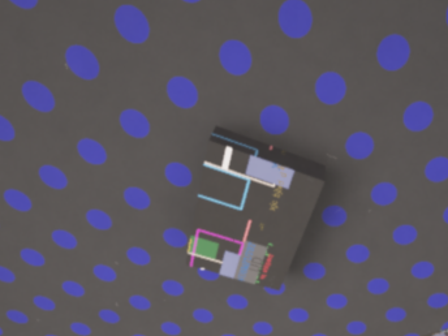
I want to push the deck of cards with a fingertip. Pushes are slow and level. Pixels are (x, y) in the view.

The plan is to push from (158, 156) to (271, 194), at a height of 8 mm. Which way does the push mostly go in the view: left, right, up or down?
right

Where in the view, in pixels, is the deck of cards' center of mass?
(251, 218)

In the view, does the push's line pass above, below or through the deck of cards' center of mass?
Above it

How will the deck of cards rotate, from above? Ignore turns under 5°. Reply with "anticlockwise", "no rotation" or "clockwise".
clockwise
